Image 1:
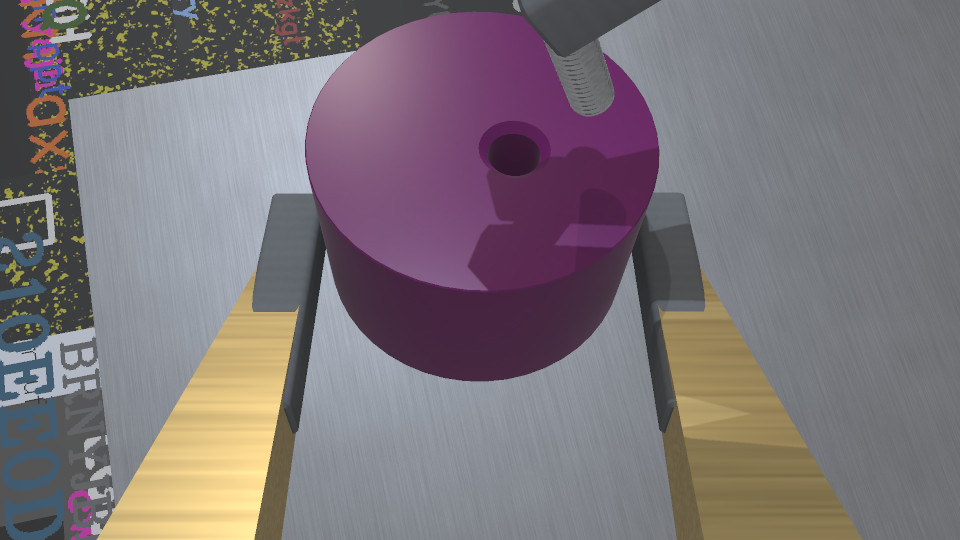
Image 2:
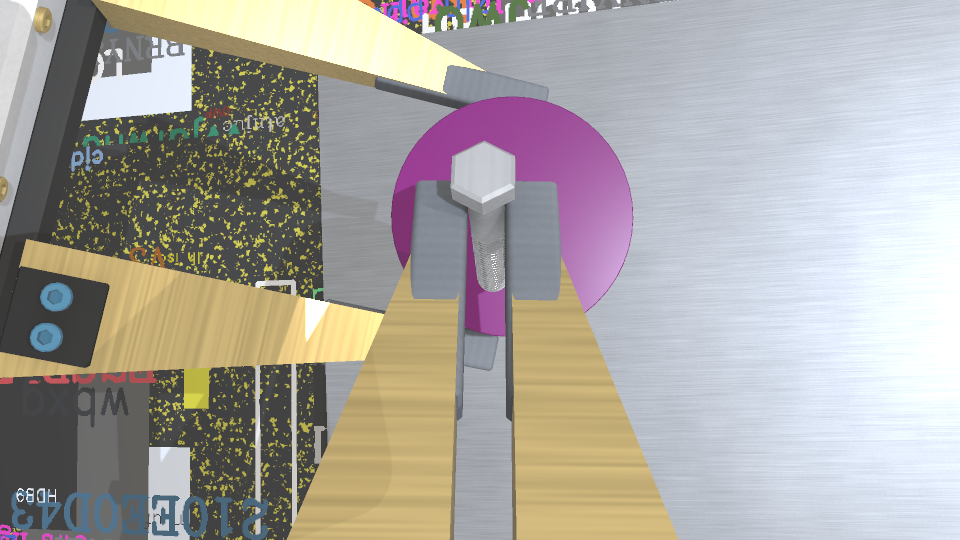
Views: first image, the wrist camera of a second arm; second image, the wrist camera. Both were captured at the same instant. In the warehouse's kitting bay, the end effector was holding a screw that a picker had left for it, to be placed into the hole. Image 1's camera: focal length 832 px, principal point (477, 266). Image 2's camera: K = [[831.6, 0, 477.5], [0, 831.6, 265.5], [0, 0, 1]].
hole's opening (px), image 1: (514, 148)
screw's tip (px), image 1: (592, 97)
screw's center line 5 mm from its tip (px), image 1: (584, 75)
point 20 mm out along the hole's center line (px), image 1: (526, 41)
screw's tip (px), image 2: (493, 278)
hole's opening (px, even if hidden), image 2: (497, 234)
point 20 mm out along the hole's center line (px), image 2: (499, 222)
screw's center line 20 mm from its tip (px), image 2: (488, 229)
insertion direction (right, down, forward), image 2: [0.01, 0.06, 1.00]
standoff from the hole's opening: 9.6 mm
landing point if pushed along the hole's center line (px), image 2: (492, 280)
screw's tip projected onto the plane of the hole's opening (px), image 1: (582, 144)

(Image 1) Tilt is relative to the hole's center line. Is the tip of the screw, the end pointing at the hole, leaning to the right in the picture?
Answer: Yes

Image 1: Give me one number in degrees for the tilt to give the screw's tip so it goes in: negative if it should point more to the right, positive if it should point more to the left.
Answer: +18.6°

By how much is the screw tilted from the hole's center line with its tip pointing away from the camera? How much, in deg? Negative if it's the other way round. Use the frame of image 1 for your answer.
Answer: 10.7

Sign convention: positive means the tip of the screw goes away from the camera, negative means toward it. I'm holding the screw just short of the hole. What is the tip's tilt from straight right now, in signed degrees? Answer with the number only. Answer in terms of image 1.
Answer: 10.7

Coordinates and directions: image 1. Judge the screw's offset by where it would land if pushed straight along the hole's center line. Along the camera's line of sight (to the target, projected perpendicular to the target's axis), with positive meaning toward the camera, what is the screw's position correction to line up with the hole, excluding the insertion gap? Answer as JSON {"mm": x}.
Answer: {"mm": 2.5}

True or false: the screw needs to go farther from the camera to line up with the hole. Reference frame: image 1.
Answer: False

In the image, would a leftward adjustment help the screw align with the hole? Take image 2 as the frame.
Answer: No
